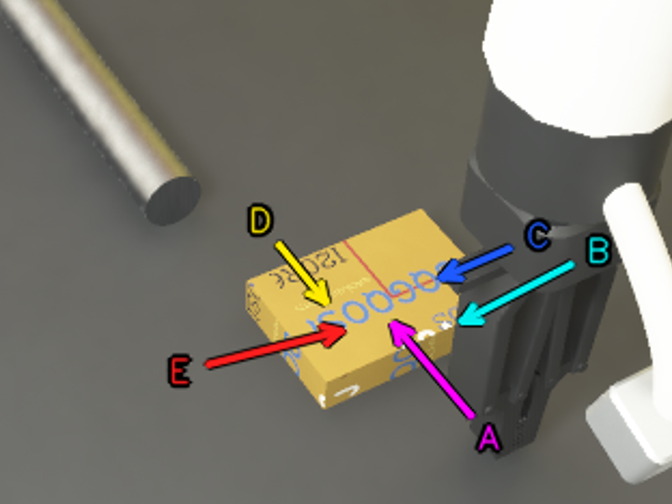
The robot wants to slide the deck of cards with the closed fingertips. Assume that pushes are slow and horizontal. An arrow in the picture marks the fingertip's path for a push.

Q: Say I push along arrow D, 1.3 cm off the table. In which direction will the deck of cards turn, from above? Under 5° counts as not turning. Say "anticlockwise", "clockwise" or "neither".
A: anticlockwise

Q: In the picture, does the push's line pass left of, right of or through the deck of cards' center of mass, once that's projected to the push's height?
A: Left of it

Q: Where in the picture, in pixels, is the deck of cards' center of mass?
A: [374, 305]

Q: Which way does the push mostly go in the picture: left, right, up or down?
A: down
